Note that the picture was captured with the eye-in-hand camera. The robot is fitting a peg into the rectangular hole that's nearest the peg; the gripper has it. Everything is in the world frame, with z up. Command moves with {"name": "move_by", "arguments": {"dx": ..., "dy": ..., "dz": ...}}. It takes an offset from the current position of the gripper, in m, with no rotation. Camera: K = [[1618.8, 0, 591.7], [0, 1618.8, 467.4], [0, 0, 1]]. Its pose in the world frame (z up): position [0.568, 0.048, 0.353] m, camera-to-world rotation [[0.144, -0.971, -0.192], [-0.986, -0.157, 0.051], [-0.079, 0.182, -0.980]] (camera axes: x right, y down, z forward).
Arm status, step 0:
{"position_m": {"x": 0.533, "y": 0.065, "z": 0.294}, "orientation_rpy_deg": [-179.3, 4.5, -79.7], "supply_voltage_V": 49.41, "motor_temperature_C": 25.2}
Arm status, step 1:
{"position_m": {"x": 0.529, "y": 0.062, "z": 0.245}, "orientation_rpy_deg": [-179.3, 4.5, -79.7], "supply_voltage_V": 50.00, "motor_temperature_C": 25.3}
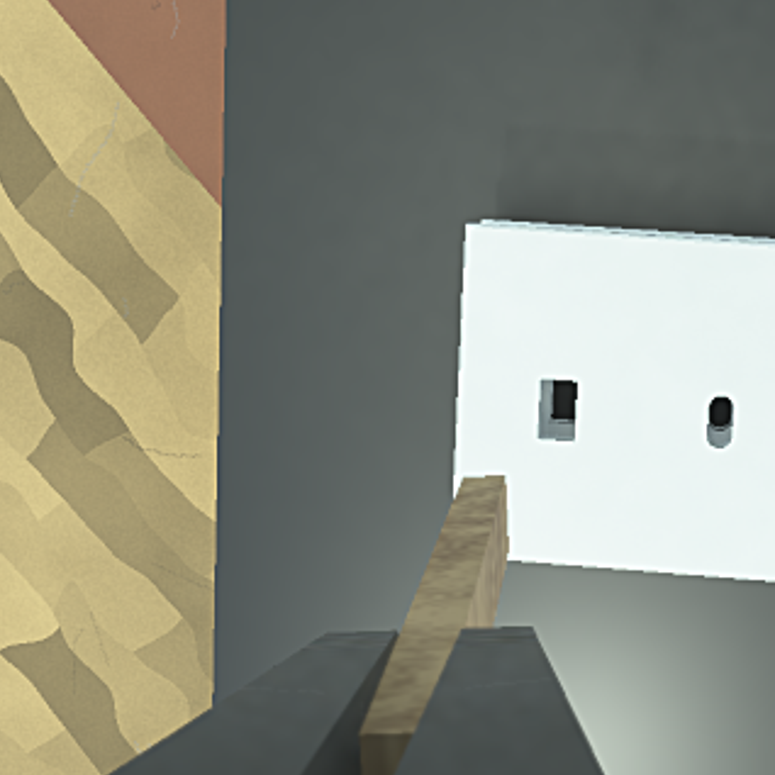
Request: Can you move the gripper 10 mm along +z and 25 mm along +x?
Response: {"name": "move_by", "arguments": {"dx": 0.025, "dy": 0.000, "dz": 0.010}}

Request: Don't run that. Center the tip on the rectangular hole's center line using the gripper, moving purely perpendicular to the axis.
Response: {"name": "move_by", "arguments": {"dx": 0.000, "dy": 0.000, "dz": 0.000}}

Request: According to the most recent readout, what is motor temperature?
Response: 25.3 C

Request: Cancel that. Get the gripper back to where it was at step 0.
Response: {"name": "move_by", "arguments": {"dx": 0.004, "dy": 0.003, "dz": 0.049}}
